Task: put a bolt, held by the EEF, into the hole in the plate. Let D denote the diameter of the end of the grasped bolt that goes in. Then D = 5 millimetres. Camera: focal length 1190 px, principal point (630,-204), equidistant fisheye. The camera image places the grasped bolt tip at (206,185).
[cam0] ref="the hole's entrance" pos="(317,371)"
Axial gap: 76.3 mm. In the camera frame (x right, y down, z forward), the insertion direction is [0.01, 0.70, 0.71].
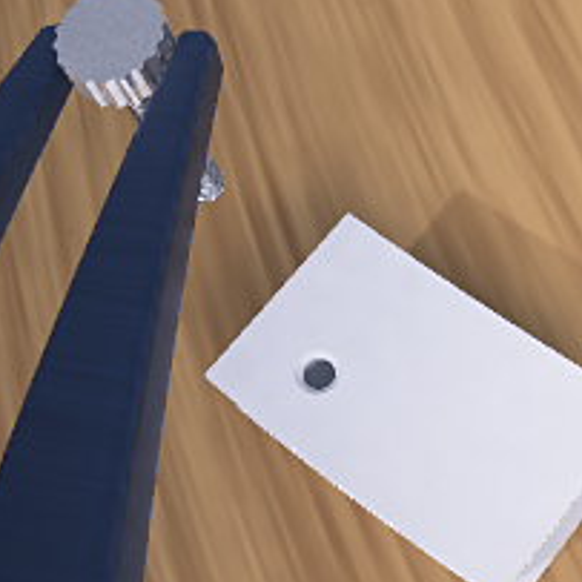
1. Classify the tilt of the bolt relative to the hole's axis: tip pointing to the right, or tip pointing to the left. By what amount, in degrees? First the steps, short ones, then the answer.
Tip at (206,185)
30 mm back along its center line: (118,48)
If it were straight, that would be at (118,48)
The difference has a component of 0.0 px to the right
At about 8.87 px/mm, that's 0.0 / 8.87 = 0.0 mm
Its upper end leans asin(0.0 / 30) = 0° that way
=> 0 deg
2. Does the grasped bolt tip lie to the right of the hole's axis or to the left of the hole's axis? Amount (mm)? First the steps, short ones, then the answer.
Tip at (206,185), hole at (317,371)
Gap along the axis ≈ 76.3 mm
Pushed straight in, it lands at (343,377)
Its miss has a component of 26.3 px to the right
Scale that way ≈ 5.56 px/mm
Offset = 26.3 / 5.56 = 4.7 mm
=> 4.7 mm right
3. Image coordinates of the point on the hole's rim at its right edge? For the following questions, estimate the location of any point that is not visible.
(334,373)
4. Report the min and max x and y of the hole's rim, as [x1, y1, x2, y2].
[300, 356, 334, 387]
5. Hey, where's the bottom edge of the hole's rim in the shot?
(315,387)
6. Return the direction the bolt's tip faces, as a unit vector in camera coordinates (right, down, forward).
[0.01, 0.70, 0.71]
